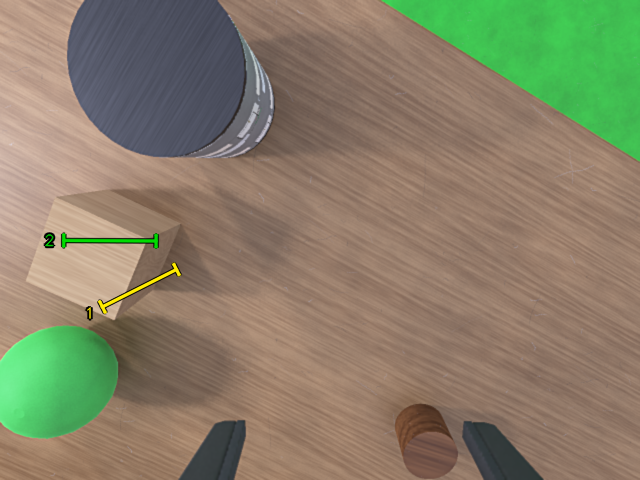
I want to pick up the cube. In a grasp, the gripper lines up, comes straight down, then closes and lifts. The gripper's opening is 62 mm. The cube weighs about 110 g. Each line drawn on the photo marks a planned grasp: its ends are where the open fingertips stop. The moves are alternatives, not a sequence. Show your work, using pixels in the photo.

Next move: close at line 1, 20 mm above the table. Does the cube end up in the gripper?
Open fingertips: (102, 306) and (176, 269)
Way in: clear.
The fingers overlap it by 37 mm from their tips.
They meet a corner or a slope.
That's too steep for friction to hold.
Answer: No

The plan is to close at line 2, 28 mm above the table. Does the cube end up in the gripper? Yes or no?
Open fingertips: (63, 240) and (156, 241)
Way in: a finger hits the cube at (136, 247).
Answer: No
